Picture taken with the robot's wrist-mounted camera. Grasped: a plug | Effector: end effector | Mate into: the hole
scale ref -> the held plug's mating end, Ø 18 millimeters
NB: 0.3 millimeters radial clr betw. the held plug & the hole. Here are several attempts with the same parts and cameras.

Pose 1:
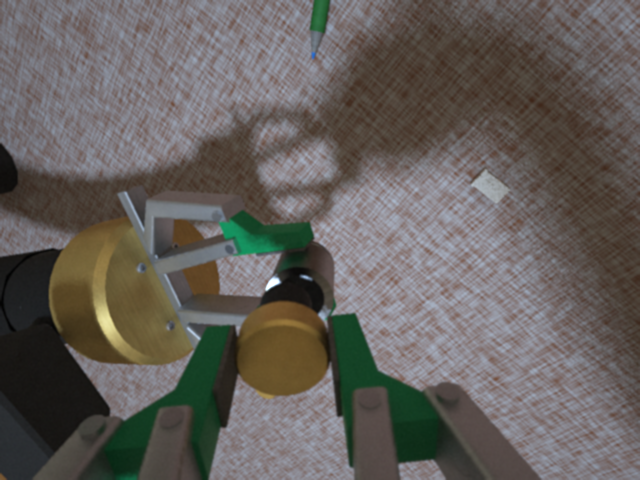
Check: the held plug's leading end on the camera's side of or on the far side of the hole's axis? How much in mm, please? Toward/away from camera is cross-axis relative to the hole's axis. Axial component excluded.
Camera's side, 5.3 mm
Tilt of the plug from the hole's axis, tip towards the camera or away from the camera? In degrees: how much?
Towards, 3.8°

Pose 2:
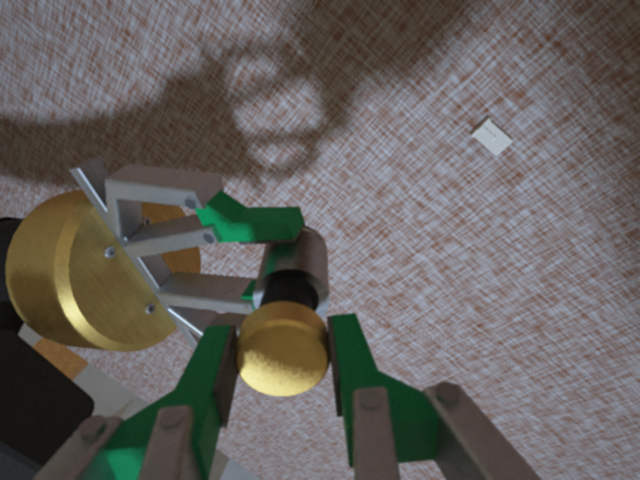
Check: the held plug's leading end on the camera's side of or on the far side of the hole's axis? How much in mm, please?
Camera's side, 0.8 mm
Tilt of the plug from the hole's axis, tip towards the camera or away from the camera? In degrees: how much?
Away, 6.6°
